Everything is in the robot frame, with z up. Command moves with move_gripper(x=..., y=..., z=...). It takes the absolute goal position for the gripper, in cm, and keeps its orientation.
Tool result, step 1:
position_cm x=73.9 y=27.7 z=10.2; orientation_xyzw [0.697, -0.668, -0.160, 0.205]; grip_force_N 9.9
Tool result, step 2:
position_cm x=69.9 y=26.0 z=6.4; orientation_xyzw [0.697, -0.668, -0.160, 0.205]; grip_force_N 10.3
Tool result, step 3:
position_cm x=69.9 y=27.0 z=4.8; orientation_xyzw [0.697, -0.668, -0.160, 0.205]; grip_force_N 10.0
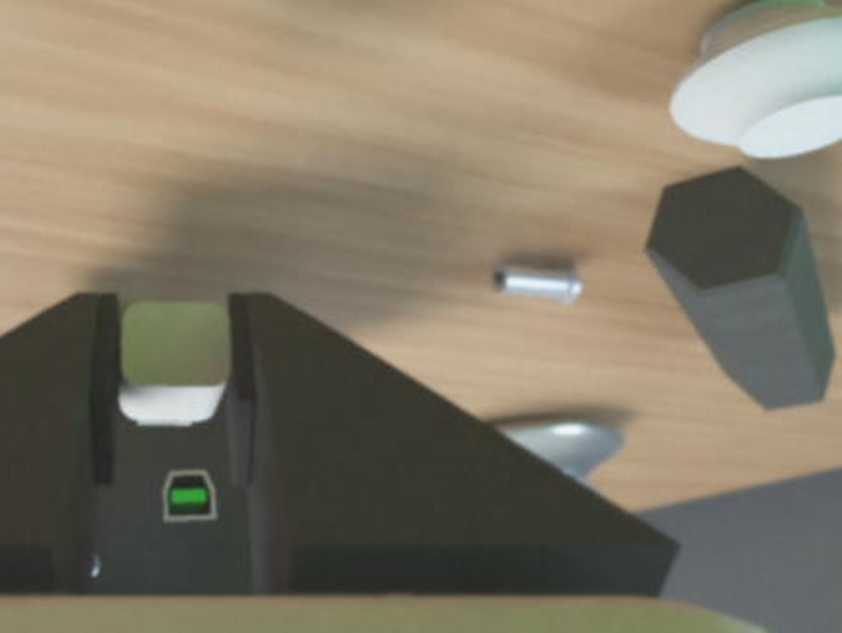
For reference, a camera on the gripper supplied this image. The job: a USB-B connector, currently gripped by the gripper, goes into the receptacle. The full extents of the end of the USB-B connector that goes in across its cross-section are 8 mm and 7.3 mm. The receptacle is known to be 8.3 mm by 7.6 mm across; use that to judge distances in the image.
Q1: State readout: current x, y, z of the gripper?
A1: x=69.9 y=27.0 z=4.8
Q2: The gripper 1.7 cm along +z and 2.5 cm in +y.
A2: move_gripper(x=69.9, y=29.5, z=6.5)
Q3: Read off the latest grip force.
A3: 10.0 N
